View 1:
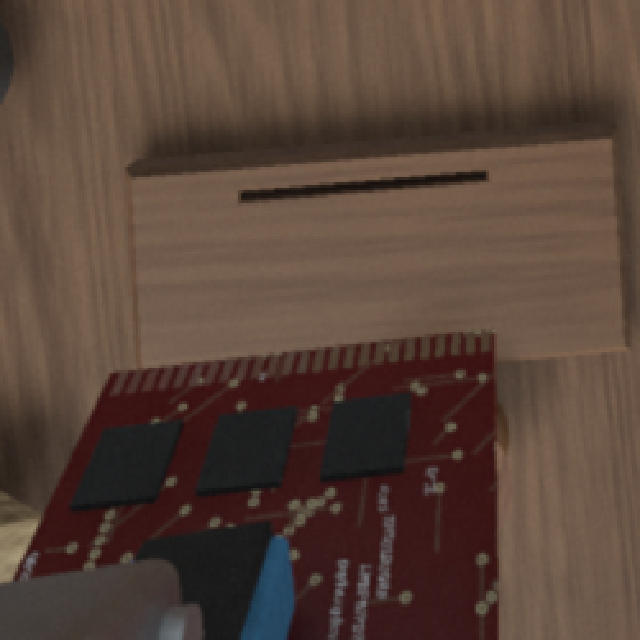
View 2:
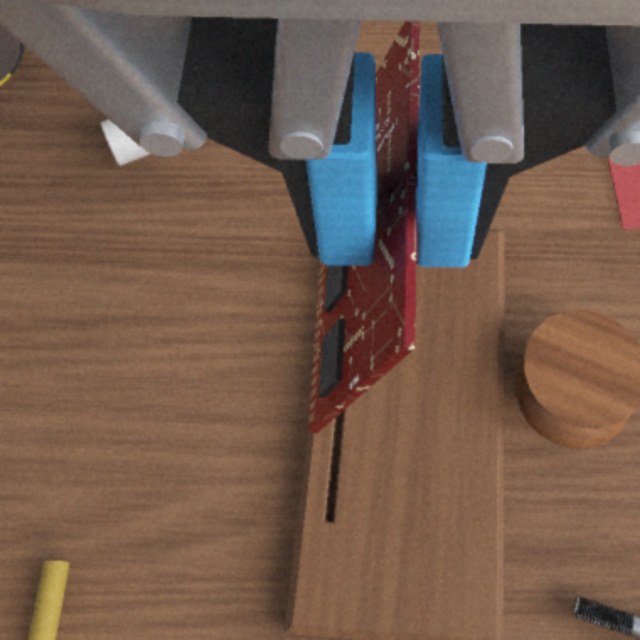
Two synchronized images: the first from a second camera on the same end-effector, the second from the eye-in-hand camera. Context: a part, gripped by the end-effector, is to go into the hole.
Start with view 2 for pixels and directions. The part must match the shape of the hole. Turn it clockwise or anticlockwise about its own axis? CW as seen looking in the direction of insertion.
clockwise
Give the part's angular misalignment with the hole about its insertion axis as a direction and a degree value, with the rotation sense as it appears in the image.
anticlockwise 3 deg
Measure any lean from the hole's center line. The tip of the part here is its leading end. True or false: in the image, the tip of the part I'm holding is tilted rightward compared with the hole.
False
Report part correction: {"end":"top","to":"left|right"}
{"end":"top","to":"left"}
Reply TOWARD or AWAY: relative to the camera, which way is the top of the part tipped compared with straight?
TOWARD
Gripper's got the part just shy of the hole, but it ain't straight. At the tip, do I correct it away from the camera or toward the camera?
Toward
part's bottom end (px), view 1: (304, 353)
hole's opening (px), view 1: (364, 185)
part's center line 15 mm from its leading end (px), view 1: (280, 454)
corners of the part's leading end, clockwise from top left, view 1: (115, 370), (489, 327), (490, 336), (118, 380)
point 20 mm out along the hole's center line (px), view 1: (352, 219)
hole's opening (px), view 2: (339, 411)
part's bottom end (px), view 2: (322, 287)
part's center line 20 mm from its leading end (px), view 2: (354, 243)
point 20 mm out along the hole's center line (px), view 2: (336, 384)
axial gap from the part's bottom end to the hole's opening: 71.1 mm
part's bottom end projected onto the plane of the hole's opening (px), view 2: (339, 411)
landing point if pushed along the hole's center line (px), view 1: (364, 185)
